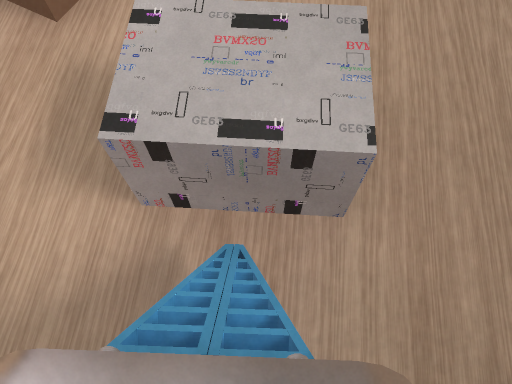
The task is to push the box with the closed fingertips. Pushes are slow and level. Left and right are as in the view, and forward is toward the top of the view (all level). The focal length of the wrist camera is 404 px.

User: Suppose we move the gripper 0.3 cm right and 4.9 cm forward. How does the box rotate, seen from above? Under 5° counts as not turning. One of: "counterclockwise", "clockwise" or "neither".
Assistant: neither

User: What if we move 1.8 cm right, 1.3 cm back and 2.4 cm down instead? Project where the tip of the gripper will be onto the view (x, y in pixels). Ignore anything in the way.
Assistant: (281, 305)

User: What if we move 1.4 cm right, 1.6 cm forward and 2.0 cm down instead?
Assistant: (270, 235)

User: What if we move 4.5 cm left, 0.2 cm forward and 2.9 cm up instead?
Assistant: (79, 225)
